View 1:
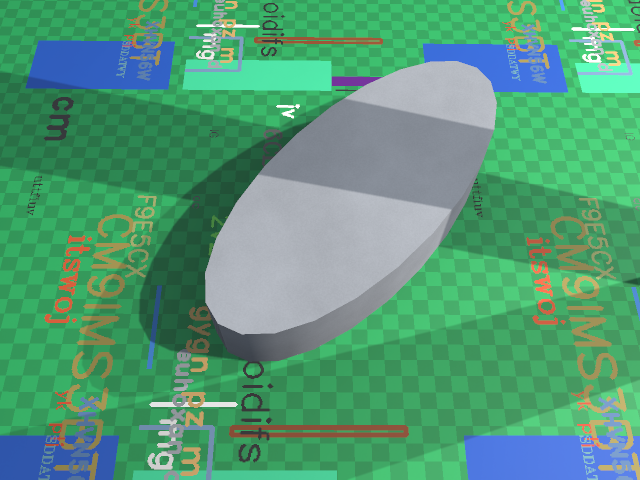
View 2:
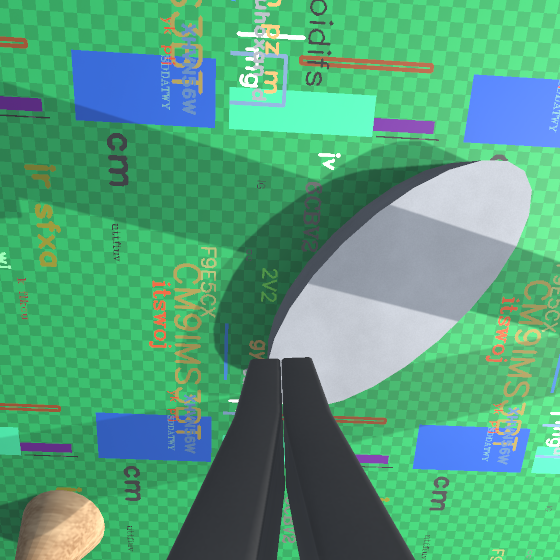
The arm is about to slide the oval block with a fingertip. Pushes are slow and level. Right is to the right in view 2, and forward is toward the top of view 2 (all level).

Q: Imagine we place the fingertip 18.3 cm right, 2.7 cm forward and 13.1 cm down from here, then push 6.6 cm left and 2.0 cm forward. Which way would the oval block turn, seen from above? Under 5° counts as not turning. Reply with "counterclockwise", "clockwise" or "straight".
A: counterclockwise
